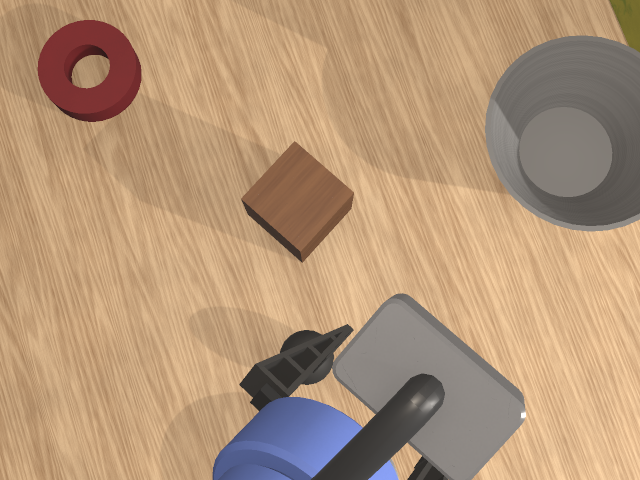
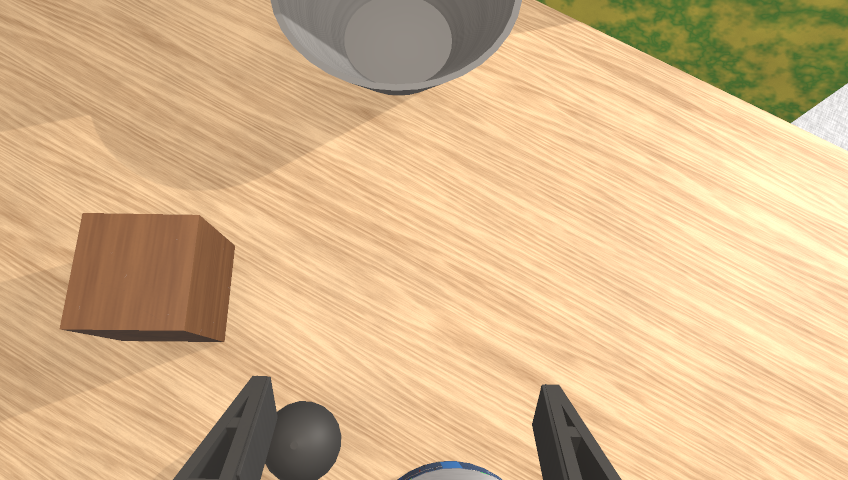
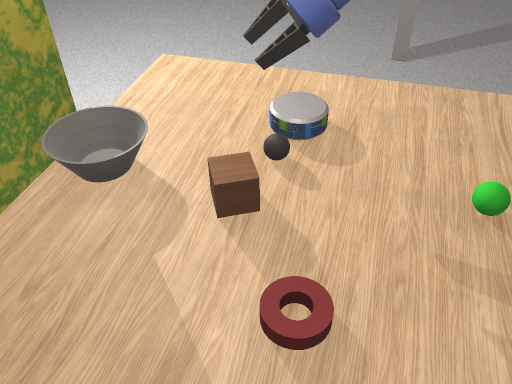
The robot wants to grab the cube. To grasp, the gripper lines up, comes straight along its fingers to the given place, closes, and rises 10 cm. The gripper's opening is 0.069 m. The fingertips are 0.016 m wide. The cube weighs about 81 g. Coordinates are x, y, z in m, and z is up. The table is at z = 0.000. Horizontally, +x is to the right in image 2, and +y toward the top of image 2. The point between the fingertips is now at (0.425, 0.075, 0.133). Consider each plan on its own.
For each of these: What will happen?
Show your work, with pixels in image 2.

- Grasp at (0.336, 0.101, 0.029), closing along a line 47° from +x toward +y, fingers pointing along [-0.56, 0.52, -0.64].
Open fingertips: (154, 396) and (269, 285)
Their height above the table: 0.029 m
Way in: clear.
The fingers overlap it by 0.001 m from their tips.
They meet a corner or a slope.
That's too steep for friction to hold.
Answer: It slips out as the fingers close.

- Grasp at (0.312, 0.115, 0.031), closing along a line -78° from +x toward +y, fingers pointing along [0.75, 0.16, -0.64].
Open fingertips: (157, 237) and (168, 383)
Their height above the table: 0.031 m
Way in: a finger hits the cube at (79, 234).
Answer: A finger hits the cube on the way in.
